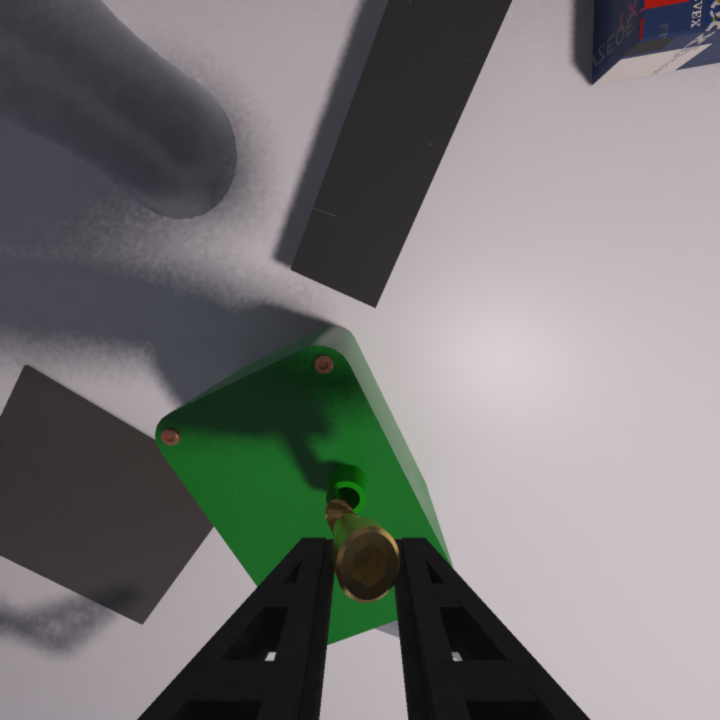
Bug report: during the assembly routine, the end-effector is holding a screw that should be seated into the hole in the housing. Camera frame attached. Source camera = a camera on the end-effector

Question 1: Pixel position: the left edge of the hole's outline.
(332, 497)
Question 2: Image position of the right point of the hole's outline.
(359, 500)
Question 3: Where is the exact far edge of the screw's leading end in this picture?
(336, 524)
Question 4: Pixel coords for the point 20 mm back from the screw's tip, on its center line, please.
(353, 538)
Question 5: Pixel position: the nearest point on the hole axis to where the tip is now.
(345, 503)
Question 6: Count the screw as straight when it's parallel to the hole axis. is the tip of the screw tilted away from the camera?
yes
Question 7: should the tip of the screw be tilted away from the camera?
no
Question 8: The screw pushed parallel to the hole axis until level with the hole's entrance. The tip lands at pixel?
(337, 506)
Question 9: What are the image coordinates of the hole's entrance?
(346, 499)
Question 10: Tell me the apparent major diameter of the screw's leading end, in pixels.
27
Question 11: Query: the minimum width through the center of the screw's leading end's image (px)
23
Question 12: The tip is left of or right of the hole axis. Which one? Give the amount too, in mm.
1.9 mm left
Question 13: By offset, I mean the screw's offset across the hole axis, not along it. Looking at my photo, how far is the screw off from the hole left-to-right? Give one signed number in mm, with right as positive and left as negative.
-1.9 mm
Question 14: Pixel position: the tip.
(336, 511)
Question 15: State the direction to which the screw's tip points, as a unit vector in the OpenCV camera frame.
[-0.23, 0.26, 0.94]
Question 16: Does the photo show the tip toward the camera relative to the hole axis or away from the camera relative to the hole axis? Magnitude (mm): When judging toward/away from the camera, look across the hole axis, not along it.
2.5 mm away
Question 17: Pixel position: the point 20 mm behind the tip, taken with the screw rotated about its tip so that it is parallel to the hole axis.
(326, 597)
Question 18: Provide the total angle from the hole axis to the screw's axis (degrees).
32
